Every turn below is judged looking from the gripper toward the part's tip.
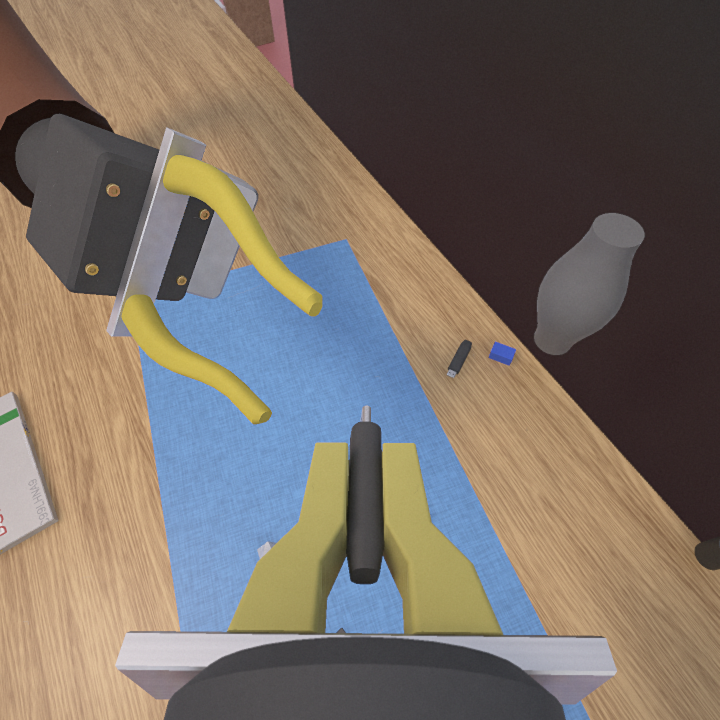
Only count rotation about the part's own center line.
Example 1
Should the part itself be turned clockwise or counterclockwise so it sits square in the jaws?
Counterclockwise
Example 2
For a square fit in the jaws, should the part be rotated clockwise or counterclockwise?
Counterclockwise
